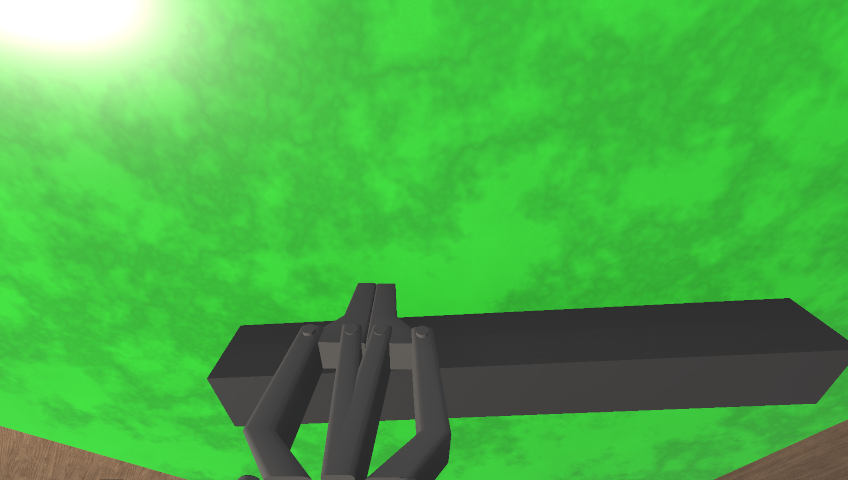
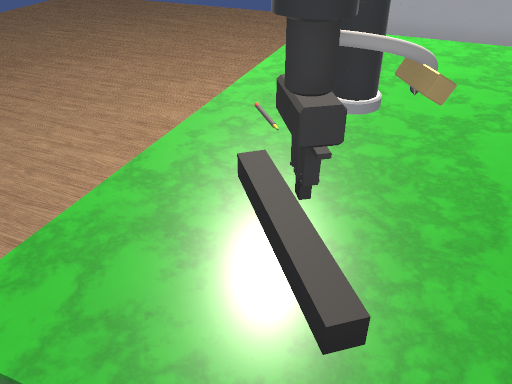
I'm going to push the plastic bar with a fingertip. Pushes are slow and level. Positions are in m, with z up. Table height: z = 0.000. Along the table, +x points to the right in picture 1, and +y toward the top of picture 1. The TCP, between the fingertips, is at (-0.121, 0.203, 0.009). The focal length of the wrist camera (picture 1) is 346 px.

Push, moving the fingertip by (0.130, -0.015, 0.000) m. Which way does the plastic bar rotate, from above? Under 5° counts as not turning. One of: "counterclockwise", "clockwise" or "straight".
straight

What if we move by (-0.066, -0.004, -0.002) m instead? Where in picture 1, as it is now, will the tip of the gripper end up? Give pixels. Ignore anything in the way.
(235, 299)

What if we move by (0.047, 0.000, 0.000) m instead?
(483, 295)

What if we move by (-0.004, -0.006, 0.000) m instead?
(368, 305)

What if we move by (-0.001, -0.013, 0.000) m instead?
(376, 316)
